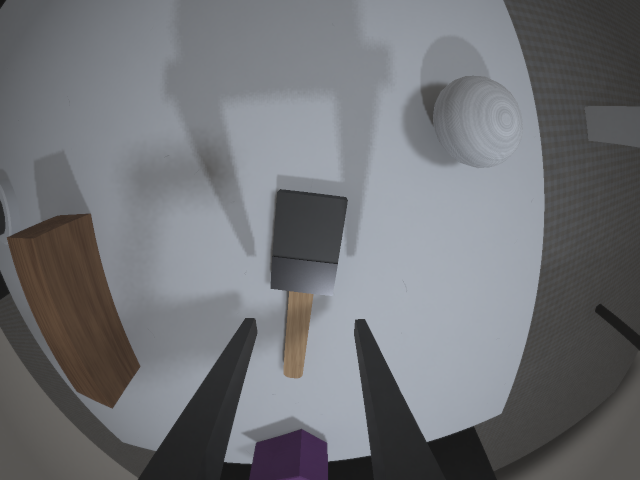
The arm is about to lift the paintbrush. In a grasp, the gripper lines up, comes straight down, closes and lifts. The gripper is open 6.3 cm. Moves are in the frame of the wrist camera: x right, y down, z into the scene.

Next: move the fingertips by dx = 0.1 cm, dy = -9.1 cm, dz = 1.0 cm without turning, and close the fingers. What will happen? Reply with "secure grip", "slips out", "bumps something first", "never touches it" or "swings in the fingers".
slips out
